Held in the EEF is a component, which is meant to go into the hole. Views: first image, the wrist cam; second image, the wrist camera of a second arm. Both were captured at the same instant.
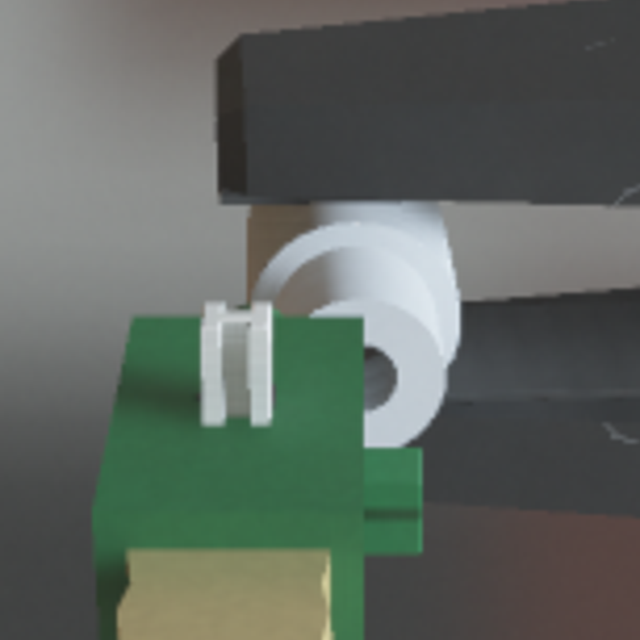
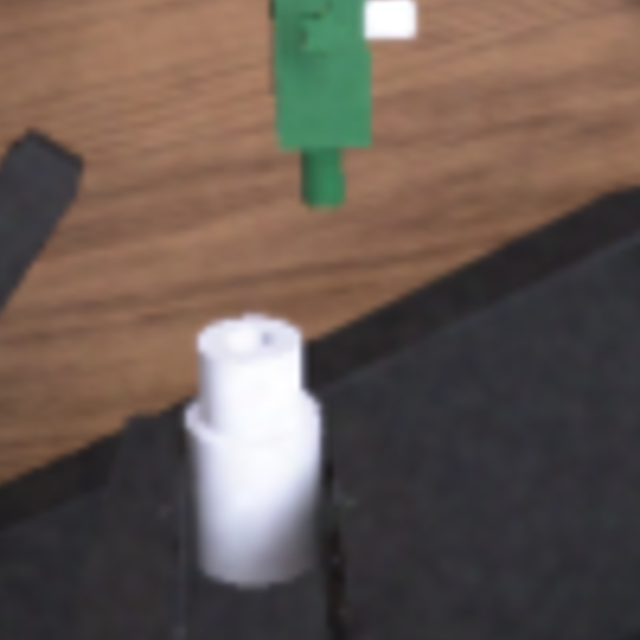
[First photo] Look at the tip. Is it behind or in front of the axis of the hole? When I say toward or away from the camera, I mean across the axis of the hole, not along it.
in front
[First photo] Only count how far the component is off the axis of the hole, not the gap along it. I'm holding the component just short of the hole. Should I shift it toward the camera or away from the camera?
I should shift it away from the camera.
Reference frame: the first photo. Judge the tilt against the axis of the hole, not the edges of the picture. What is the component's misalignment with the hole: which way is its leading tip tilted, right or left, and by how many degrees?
Right, 2 degrees
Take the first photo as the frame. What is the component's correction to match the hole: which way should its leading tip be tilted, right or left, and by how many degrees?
Left, 2 degrees
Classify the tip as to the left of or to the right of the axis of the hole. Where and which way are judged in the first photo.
left
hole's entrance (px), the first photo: (360, 378)
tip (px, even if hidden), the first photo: (255, 336)
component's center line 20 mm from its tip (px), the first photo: (238, 516)
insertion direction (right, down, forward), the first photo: [-0.04, -0.46, 0.88]
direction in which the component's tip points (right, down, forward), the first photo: [0.00, -0.47, 0.88]
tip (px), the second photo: (323, 203)
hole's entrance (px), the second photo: (249, 339)
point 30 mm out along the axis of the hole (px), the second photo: (236, 32)
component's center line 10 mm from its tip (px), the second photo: (320, 102)
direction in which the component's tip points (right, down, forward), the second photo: [0.06, 0.97, 0.23]
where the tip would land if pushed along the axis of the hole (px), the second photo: (325, 310)
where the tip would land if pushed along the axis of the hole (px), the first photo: (254, 255)
